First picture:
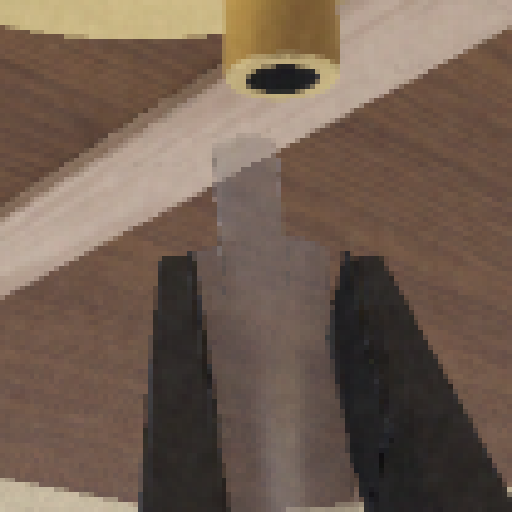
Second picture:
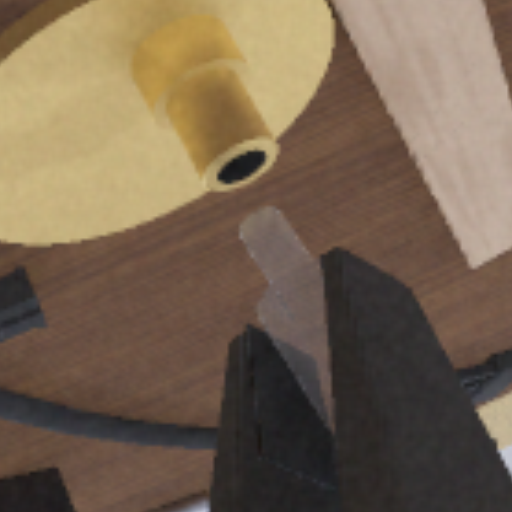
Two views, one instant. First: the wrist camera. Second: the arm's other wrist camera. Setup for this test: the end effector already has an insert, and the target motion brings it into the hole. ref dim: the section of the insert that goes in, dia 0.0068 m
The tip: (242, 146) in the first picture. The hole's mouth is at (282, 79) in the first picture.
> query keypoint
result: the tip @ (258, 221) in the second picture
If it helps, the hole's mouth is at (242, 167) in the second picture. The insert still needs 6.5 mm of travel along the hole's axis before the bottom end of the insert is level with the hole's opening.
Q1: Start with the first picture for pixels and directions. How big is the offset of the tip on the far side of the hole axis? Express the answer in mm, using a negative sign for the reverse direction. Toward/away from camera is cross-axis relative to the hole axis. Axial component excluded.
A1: 2.4
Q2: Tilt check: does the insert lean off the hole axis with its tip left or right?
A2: Left
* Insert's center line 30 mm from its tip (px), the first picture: (272, 429)
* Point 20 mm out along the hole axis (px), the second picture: (306, 284)
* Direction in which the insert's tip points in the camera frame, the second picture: [-0.43, -0.76, 0.48]
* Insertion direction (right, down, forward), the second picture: [-0.38, -0.81, 0.44]
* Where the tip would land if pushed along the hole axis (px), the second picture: (238, 185)
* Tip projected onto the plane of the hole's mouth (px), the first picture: (241, 89)
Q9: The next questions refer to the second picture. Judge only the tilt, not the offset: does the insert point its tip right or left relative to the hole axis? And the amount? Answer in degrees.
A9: Left, 4.3 degrees
